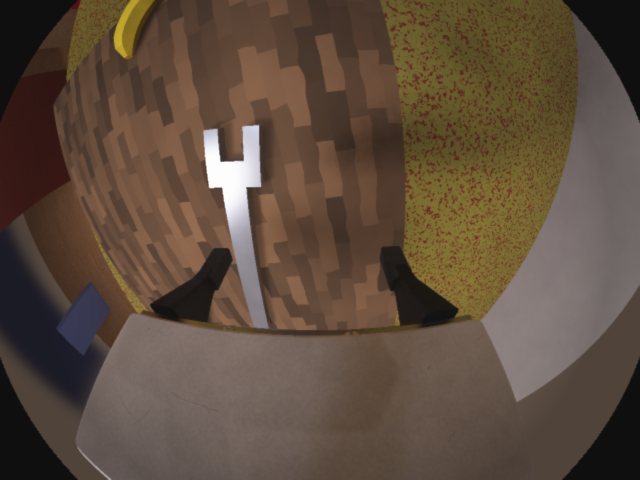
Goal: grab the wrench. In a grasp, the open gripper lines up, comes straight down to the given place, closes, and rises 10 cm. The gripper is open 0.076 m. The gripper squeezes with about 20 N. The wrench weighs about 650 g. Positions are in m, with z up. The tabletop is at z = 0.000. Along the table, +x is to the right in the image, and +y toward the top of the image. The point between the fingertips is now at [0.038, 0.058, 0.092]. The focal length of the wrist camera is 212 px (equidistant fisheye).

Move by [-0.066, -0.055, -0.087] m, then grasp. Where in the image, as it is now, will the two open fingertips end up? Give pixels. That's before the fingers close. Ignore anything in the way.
[215, 244] and [283, 244]

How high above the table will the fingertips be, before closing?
0.006 m

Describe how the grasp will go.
It's held firmly, and lifts cleanly.
